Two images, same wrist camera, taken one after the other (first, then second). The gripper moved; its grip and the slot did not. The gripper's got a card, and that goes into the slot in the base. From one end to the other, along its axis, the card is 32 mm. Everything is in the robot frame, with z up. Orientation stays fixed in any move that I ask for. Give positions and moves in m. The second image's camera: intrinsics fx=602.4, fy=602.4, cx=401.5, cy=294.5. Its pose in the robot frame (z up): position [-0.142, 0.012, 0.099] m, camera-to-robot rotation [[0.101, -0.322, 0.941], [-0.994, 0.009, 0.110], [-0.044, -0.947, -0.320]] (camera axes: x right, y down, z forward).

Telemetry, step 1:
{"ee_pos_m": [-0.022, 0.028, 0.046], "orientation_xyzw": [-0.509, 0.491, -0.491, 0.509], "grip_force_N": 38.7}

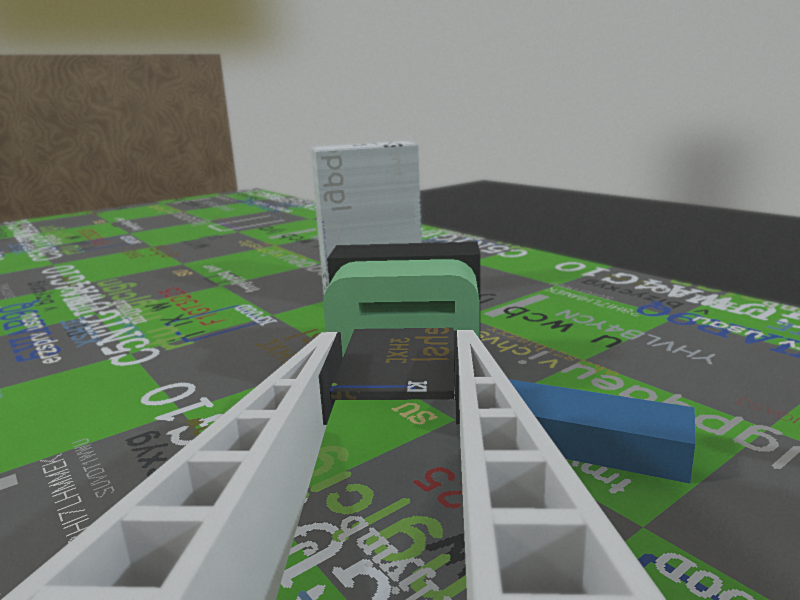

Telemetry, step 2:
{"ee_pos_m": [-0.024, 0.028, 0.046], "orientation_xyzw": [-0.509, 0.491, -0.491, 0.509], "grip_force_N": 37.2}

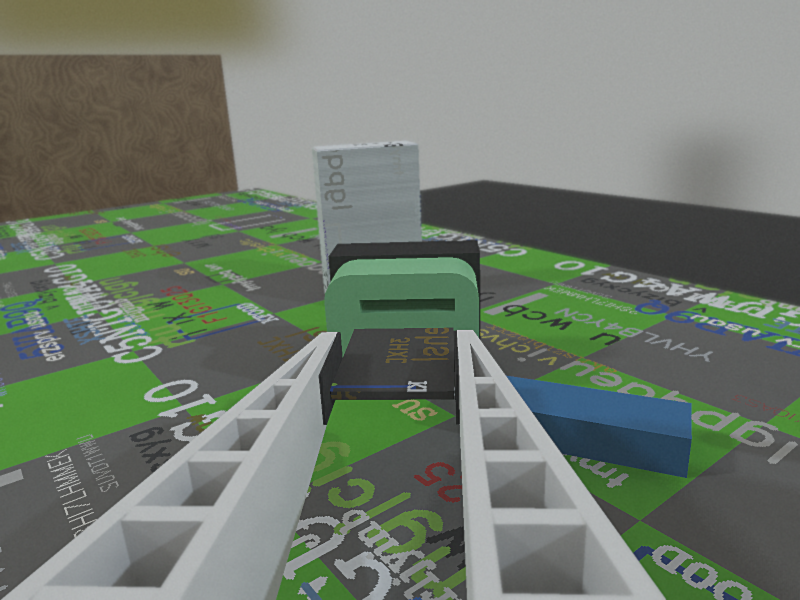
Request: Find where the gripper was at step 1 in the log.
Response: [-0.022, 0.028, 0.046]

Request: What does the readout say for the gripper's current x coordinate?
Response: -0.024

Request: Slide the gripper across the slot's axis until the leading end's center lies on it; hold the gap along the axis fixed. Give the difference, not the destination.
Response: [0.000, 0.000, 0.000]
